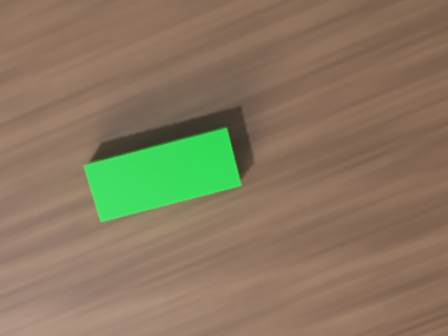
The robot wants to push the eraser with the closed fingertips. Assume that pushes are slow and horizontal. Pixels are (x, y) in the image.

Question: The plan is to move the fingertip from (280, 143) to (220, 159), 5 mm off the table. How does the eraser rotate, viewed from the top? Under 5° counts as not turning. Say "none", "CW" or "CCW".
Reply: none
